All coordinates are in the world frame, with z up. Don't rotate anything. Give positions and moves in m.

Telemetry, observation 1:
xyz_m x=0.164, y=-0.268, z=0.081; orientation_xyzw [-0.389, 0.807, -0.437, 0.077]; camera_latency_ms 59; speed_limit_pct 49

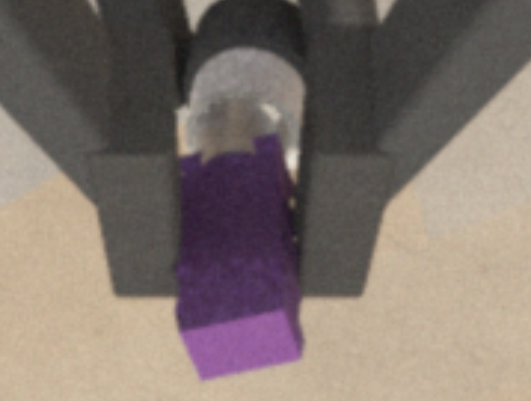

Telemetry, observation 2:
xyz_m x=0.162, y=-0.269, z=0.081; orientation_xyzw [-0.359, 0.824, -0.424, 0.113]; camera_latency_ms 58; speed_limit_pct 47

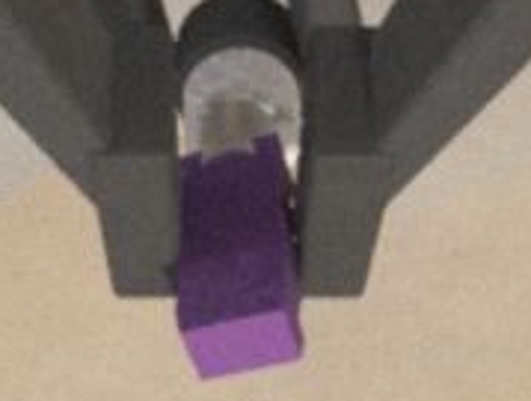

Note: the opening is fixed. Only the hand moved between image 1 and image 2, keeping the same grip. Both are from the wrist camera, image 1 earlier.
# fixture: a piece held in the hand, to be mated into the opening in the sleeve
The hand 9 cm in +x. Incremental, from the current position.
x=0.090, y=0.000, z=0.000
